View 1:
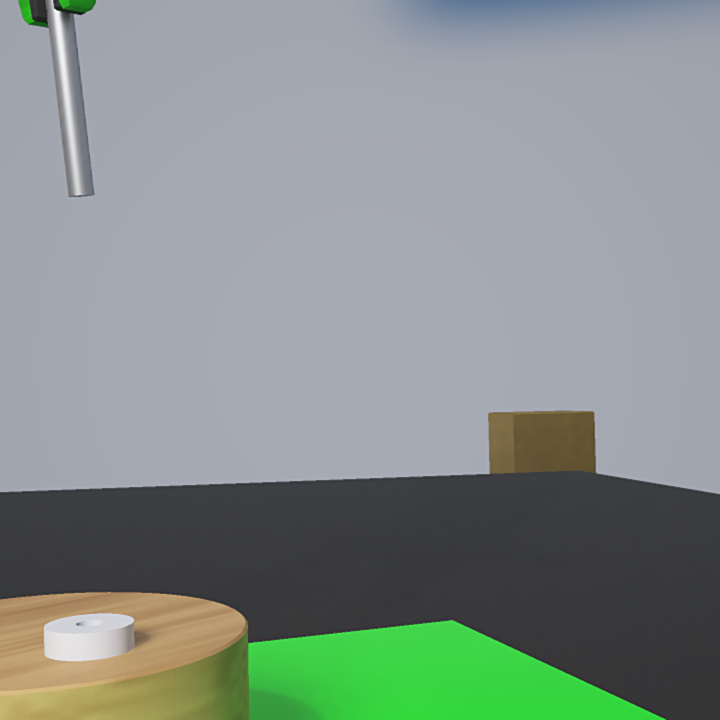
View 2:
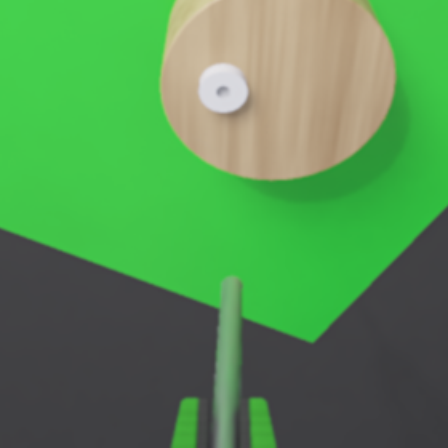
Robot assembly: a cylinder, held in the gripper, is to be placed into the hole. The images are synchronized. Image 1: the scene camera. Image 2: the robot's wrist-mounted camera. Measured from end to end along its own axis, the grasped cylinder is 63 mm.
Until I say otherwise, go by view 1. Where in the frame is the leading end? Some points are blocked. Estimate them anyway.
[81, 195]
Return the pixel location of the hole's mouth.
[89, 623]
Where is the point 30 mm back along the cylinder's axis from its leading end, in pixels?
[63, 44]
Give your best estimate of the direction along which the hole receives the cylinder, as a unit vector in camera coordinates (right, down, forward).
[0.02, 1.00, -0.04]
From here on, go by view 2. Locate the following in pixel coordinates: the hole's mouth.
[223, 92]
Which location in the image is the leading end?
[232, 284]
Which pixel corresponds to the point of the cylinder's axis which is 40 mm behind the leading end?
[225, 433]
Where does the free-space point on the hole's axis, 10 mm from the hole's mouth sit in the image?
[223, 107]
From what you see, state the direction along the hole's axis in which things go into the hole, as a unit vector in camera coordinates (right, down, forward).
[-0.01, -0.50, 0.86]
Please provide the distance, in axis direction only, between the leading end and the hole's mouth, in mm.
86.1 mm
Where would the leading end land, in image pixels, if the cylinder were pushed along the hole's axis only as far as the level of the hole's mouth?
[227, 92]
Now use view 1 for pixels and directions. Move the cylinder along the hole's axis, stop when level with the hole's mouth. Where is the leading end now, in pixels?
[85, 622]
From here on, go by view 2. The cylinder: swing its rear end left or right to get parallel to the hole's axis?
Right
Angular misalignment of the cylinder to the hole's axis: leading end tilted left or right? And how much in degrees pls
Right, 3°
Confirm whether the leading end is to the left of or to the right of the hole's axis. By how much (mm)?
Right, 1.5 mm
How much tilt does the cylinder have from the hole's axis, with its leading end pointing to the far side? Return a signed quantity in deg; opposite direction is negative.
9
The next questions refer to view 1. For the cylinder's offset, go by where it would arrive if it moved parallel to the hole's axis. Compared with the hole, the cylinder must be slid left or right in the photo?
Right
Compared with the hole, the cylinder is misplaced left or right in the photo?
Left
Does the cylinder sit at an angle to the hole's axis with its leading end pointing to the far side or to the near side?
Far side
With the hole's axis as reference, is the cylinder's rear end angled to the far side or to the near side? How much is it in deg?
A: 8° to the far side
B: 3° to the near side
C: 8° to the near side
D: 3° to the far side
C
